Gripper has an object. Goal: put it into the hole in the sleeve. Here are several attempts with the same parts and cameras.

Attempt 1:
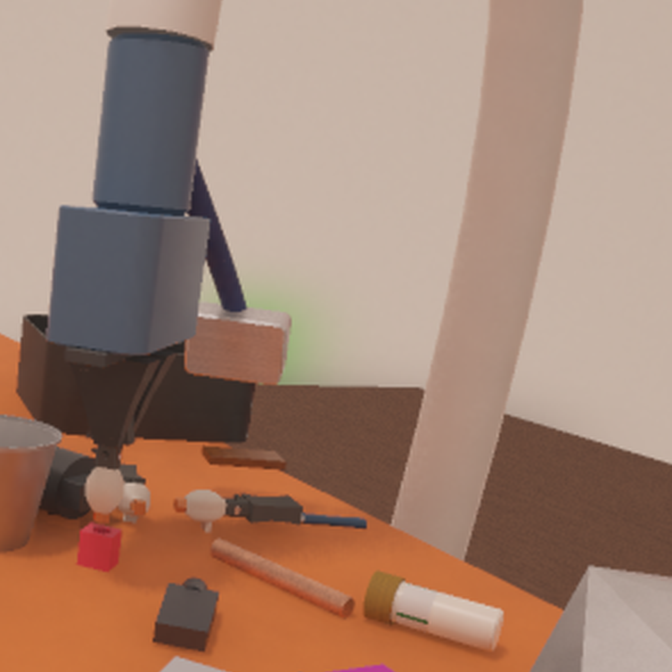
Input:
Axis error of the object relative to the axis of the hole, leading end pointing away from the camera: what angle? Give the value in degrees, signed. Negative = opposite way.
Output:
0
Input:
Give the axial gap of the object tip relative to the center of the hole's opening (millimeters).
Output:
3.4 mm

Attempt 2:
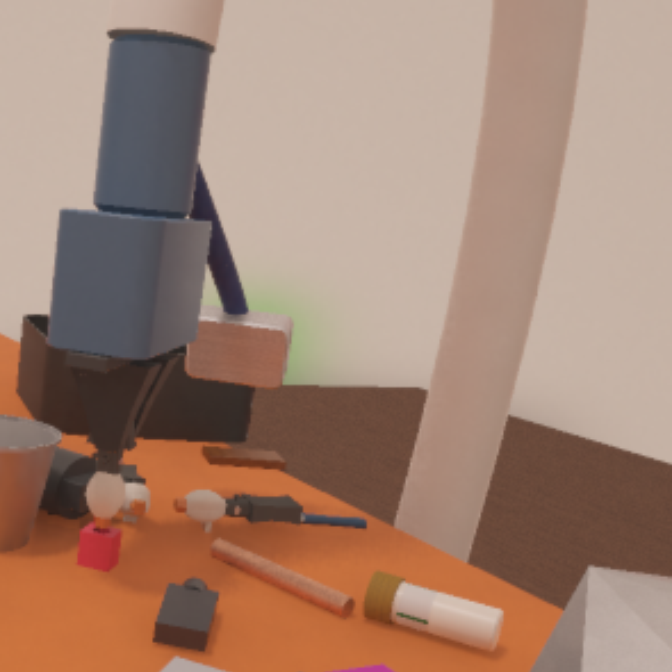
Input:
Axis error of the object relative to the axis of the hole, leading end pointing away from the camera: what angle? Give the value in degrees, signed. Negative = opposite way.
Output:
0
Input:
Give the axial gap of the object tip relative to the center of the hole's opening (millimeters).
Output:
2.3 mm

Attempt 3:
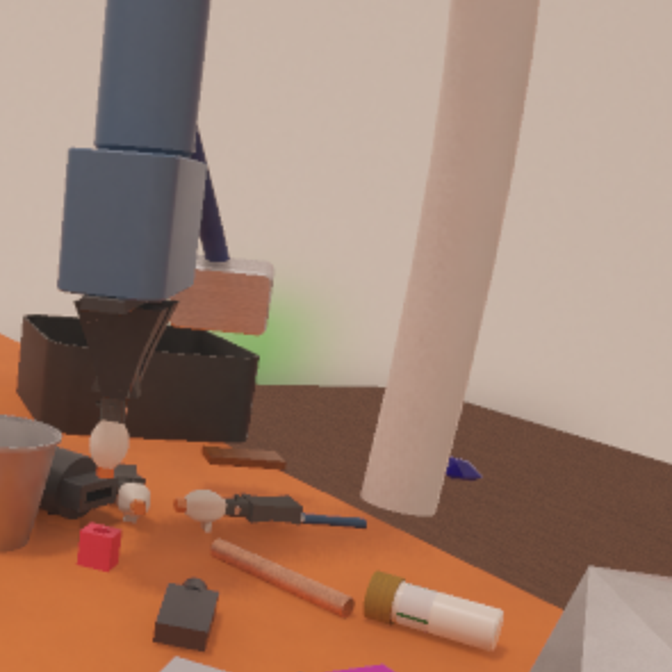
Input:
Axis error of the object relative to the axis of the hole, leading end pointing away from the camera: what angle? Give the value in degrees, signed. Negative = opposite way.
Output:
-1
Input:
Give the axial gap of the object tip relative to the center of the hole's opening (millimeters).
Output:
27.5 mm

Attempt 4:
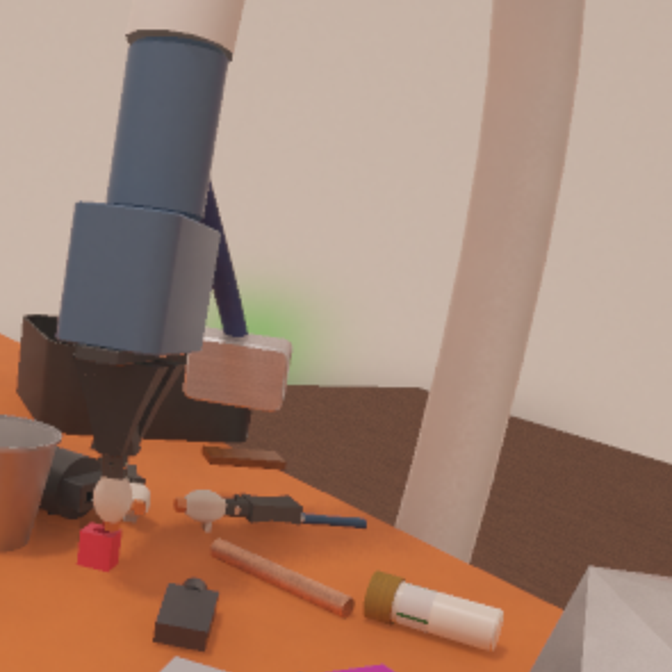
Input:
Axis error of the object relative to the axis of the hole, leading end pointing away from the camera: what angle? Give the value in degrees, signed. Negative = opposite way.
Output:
7
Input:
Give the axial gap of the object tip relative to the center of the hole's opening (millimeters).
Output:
2.1 mm

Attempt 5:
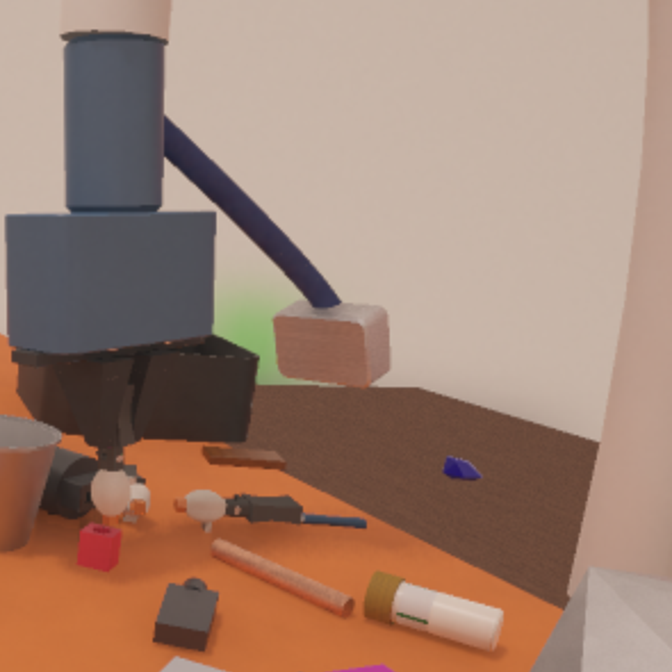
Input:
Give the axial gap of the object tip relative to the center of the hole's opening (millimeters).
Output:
2.9 mm

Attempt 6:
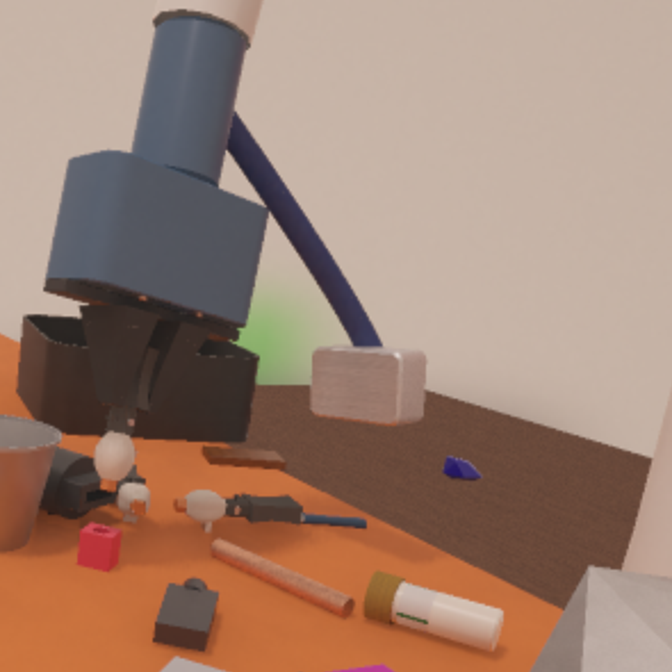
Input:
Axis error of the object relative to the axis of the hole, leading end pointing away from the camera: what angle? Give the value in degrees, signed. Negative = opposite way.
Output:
-13
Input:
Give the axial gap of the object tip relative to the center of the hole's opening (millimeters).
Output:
21.0 mm

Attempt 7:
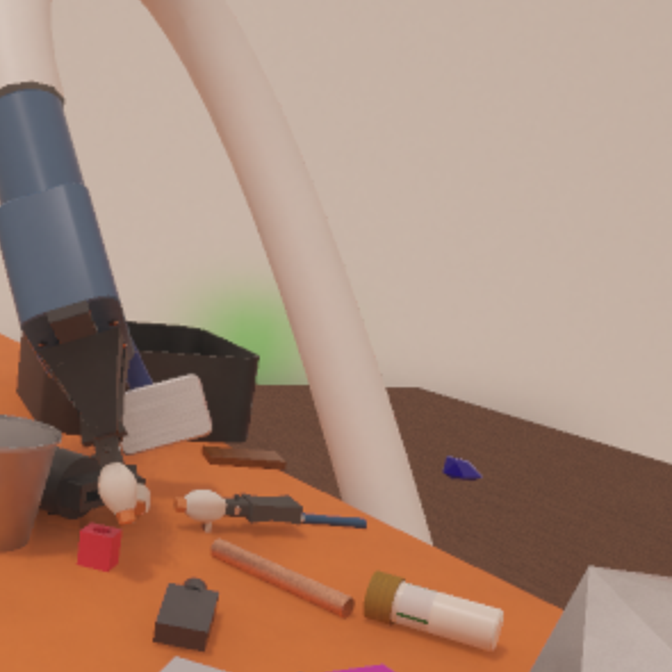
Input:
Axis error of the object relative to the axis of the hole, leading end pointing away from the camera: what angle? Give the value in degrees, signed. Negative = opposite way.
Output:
-28
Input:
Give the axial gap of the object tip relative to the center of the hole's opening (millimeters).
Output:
12.4 mm

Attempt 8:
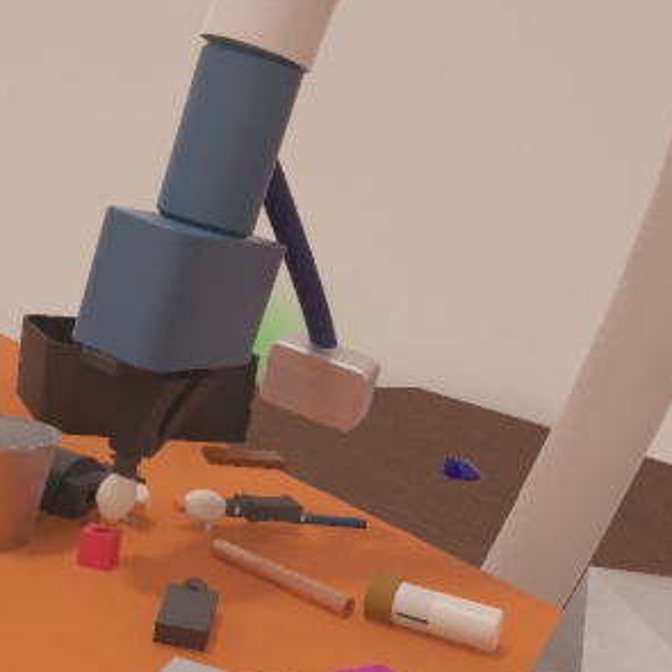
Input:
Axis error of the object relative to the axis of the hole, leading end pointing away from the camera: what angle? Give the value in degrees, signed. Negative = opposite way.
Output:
3
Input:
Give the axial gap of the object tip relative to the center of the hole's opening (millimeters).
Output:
2.8 mm
